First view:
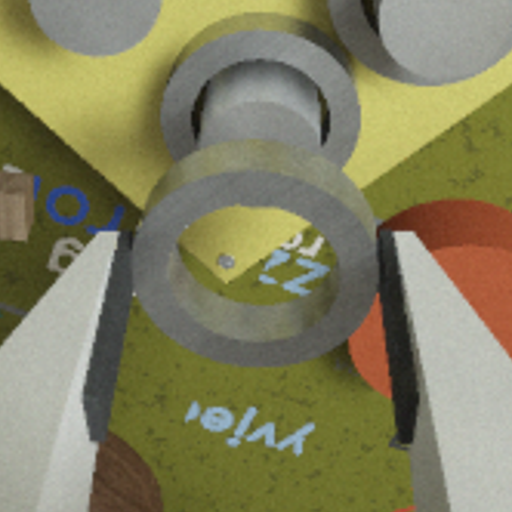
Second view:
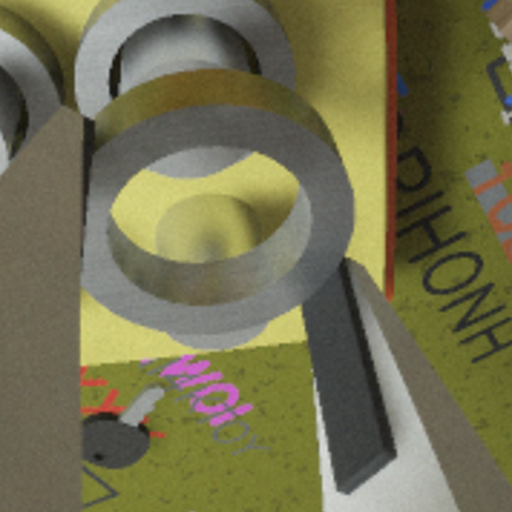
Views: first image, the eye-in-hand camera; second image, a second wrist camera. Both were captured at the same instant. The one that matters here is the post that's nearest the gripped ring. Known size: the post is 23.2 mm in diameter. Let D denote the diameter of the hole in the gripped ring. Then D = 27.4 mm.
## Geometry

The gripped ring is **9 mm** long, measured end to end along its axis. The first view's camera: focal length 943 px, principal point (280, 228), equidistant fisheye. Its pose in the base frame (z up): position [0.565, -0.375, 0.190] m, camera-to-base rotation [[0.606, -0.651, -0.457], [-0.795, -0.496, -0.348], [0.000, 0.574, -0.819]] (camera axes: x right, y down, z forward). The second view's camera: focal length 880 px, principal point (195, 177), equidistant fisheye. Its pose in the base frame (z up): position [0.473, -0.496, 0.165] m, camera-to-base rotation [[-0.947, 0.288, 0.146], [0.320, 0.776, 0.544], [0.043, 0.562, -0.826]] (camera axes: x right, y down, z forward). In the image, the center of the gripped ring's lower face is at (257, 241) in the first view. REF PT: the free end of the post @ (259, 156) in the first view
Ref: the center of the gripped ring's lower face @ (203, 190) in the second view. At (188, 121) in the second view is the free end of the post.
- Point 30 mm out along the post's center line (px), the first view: (256, 253)
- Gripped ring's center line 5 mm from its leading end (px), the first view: (255, 260)
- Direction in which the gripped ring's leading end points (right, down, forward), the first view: [0.05, -0.58, 0.82]
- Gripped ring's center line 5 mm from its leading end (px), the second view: (207, 211)
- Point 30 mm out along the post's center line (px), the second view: (196, 232)
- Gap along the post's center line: 23.1 mm
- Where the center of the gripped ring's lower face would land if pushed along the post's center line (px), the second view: (196, 109)
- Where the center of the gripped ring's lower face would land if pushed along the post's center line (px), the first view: (260, 168)

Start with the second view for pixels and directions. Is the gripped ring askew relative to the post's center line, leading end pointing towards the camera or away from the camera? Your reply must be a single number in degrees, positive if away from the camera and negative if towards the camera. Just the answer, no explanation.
-2

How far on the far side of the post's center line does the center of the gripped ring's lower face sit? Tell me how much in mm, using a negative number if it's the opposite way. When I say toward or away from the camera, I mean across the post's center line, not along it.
-2.2

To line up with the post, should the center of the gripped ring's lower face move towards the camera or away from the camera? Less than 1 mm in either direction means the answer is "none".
Away

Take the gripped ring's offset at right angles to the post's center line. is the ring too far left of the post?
no

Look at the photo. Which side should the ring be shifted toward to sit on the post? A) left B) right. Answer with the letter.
A

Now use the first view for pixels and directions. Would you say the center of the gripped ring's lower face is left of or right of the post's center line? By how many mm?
0.2 mm right
